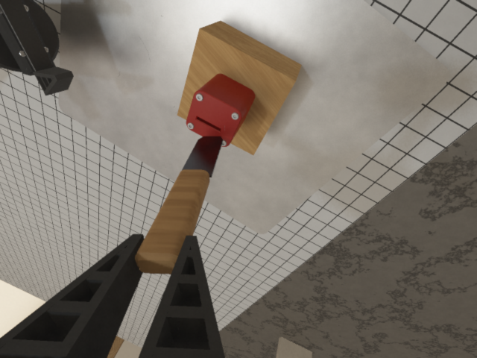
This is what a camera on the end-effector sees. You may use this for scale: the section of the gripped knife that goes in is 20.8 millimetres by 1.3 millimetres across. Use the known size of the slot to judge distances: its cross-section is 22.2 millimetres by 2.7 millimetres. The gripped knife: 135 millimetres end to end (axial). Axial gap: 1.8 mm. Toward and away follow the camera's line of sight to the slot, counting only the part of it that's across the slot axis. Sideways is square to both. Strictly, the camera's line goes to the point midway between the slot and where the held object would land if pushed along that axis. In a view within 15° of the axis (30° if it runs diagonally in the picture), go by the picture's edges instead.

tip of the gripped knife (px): (212, 136)
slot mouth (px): (208, 124)
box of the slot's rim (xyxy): [196, 116, 220, 131]
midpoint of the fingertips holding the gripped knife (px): (167, 246)
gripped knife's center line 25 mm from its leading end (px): (206, 149)
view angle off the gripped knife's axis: 24°
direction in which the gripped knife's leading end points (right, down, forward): [0.06, -0.51, 0.86]
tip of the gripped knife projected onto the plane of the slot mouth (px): (212, 135)
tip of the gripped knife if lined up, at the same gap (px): (207, 125)
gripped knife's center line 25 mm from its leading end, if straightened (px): (200, 151)

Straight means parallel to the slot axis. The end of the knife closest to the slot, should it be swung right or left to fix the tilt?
It should be swung right.

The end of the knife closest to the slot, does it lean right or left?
It leans left.

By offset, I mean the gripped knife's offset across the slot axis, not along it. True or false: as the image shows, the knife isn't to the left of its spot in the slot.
True

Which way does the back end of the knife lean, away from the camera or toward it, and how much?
Toward the camera, 13 degrees.

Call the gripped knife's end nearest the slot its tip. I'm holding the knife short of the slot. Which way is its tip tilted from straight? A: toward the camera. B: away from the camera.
B

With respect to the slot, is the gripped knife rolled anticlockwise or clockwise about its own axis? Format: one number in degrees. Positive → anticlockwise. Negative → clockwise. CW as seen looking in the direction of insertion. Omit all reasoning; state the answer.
25

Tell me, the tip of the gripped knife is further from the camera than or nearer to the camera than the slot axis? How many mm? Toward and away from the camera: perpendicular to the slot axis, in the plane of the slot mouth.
6.1 mm further
